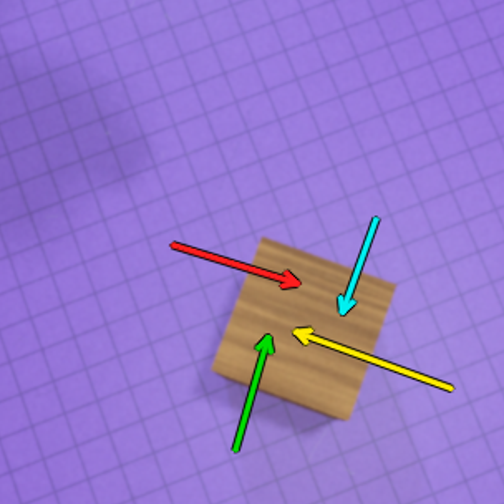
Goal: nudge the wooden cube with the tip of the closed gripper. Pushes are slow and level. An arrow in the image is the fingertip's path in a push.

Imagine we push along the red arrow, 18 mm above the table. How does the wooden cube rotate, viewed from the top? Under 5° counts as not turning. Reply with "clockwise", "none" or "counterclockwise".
clockwise
